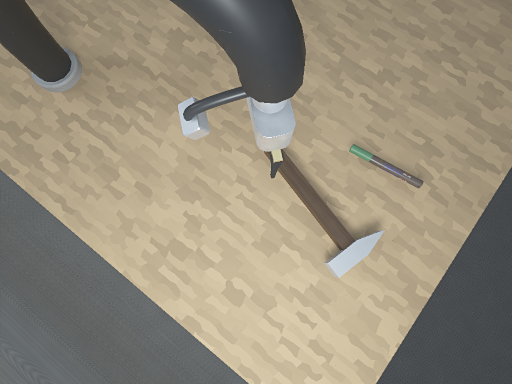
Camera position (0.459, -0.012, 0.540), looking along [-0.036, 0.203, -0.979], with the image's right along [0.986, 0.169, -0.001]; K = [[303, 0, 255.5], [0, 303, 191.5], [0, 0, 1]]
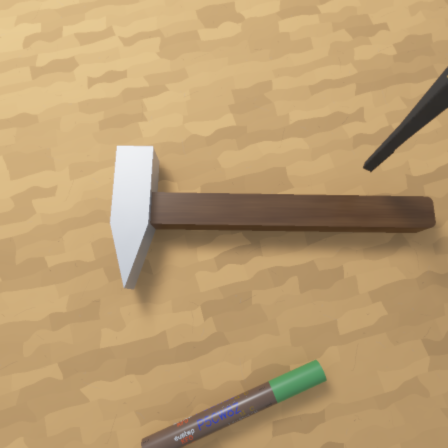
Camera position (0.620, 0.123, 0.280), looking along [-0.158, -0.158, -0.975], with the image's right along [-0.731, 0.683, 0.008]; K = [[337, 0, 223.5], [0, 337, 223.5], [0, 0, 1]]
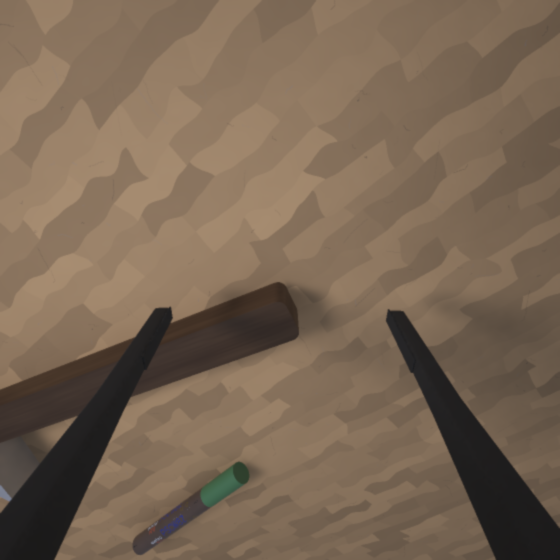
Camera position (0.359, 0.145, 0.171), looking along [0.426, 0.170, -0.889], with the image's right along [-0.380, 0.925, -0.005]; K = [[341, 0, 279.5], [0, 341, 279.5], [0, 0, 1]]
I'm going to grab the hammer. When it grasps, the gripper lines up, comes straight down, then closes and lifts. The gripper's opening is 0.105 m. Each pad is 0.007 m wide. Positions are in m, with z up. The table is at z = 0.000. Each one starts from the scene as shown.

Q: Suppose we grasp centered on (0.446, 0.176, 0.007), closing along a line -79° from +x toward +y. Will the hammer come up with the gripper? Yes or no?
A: No

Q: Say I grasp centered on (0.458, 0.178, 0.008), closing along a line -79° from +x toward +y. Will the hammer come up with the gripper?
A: No
